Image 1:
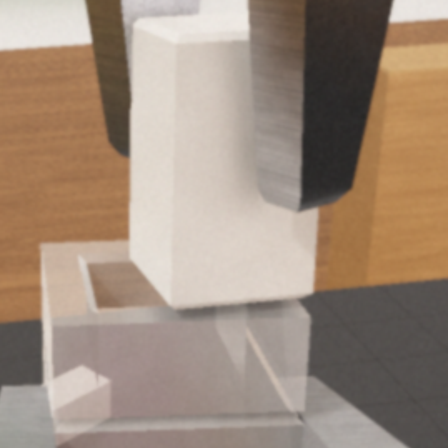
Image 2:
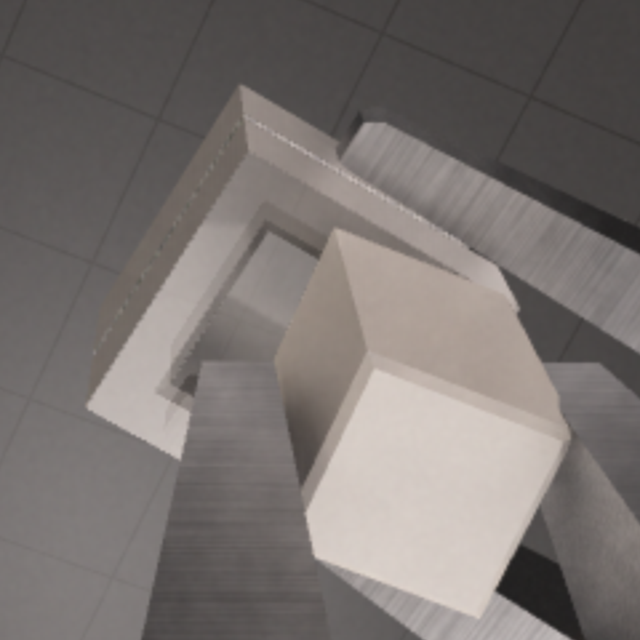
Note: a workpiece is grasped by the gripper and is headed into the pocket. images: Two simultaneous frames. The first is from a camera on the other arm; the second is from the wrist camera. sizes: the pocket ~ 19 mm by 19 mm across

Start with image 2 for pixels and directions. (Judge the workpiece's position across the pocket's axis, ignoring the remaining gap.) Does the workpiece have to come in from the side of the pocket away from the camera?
No

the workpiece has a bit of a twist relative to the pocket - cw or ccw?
ccw

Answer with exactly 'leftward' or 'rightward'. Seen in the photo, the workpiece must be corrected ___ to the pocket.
leftward

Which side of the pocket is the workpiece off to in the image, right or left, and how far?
Right, 8.2 mm

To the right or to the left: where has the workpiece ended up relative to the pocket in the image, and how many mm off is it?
To the right, 8.2 mm

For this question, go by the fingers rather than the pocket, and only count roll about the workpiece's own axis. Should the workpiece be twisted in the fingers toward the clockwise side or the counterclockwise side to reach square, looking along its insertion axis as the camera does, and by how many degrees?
the counterclockwise side, 22.1 degrees

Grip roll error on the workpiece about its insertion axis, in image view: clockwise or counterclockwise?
clockwise
